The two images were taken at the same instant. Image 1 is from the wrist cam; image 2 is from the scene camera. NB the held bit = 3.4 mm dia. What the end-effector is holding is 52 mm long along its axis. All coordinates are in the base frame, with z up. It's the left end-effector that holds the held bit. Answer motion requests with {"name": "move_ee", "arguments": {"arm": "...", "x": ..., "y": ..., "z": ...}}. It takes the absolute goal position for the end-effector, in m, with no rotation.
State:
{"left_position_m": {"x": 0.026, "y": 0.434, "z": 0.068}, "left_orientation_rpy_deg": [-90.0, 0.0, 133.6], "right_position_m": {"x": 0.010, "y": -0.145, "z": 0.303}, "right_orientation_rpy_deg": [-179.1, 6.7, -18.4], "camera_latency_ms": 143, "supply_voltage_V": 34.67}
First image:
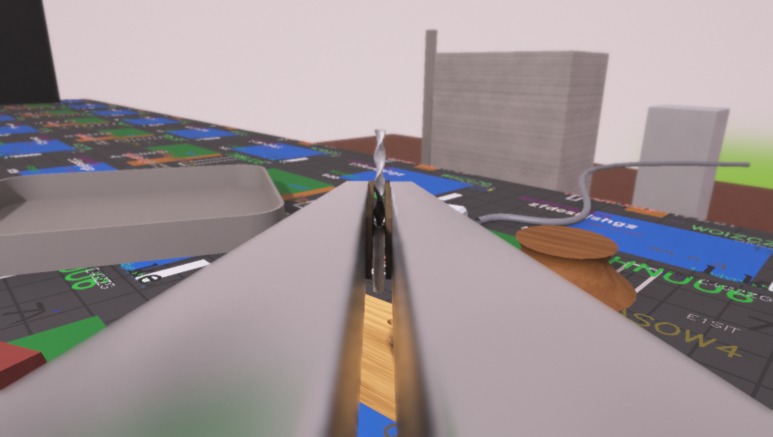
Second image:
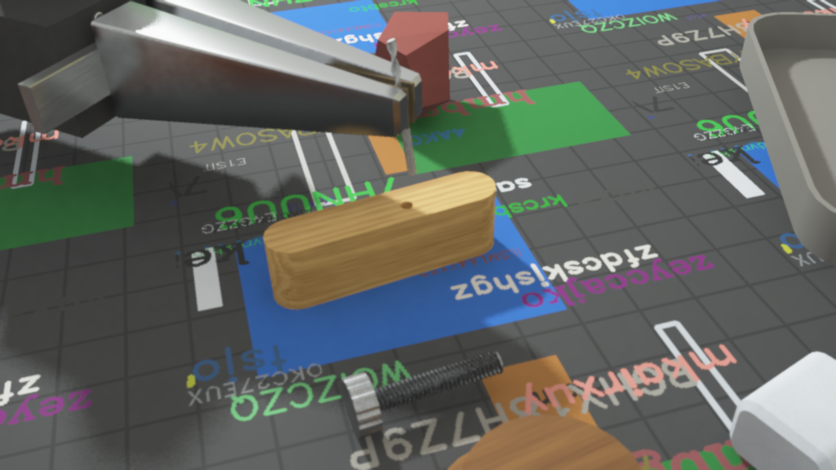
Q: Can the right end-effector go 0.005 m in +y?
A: {"name": "move_ee", "arguments": {"arm": "right", "x": 0.010, "y": -0.140, "z": 0.303}}
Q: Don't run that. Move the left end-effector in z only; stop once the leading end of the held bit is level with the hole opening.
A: {"name": "move_ee", "arguments": {"arm": "left", "x": 0.026, "y": 0.434, "z": 0.057}}
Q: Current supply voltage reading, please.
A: 34.67 V
